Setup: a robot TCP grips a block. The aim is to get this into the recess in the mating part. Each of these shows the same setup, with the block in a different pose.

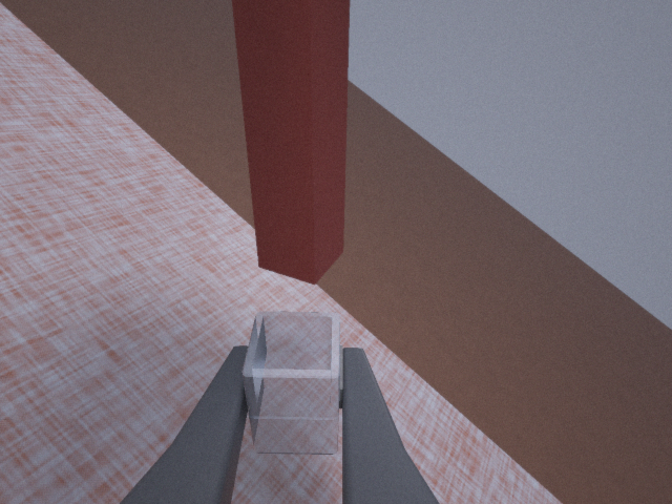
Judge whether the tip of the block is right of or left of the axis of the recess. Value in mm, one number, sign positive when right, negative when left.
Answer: 2.7

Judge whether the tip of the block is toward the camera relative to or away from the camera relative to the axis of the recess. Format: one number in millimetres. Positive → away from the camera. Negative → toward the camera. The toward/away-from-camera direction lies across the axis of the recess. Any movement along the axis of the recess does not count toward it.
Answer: -2.8

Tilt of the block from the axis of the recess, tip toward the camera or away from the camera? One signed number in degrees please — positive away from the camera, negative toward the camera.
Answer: 0

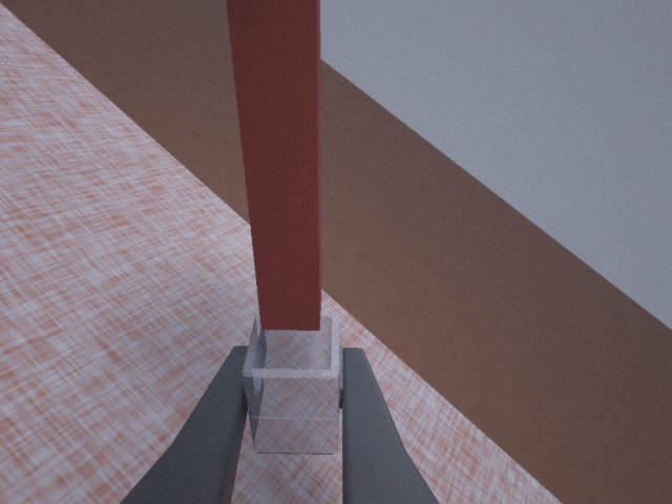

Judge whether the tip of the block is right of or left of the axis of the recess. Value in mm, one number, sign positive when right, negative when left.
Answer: 0.0

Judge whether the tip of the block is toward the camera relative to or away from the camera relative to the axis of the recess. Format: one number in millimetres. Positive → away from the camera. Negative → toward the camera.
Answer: 0.0

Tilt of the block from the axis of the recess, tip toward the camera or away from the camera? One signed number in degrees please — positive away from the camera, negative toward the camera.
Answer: 0

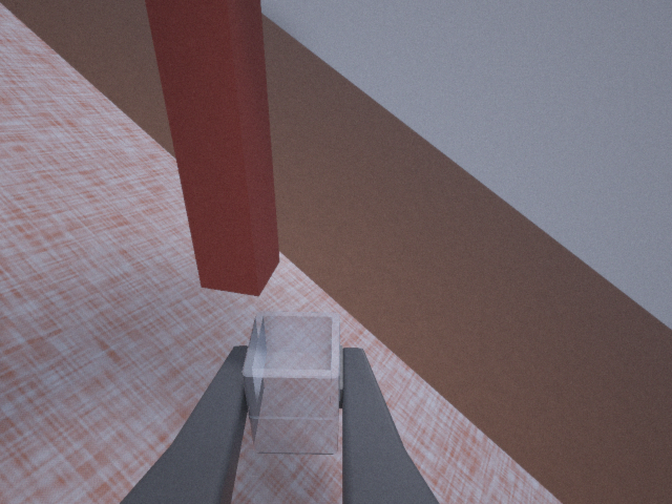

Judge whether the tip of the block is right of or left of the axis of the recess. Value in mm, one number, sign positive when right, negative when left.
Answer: -11.6

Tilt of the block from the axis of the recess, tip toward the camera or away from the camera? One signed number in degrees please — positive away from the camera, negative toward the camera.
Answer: 0
